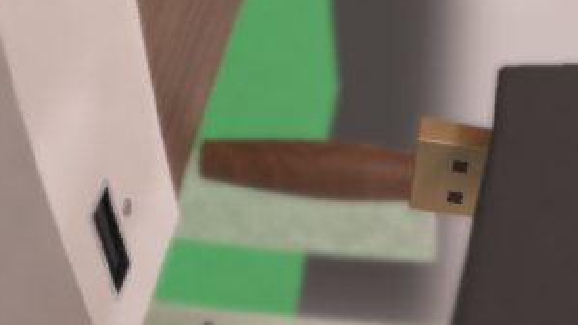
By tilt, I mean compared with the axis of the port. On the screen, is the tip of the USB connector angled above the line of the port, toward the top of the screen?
Yes

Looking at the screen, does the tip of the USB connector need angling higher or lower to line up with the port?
Lower

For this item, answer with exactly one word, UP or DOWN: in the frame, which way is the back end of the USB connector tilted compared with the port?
DOWN

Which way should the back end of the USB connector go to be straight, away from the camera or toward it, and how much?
Toward the camera, 3 degrees.

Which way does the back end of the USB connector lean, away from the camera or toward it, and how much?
Away from the camera, 3 degrees.

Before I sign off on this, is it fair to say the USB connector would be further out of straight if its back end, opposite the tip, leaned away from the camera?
Yes

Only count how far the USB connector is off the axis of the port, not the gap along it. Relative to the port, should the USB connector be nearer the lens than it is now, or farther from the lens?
Nearer

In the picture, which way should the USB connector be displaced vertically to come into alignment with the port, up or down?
Down
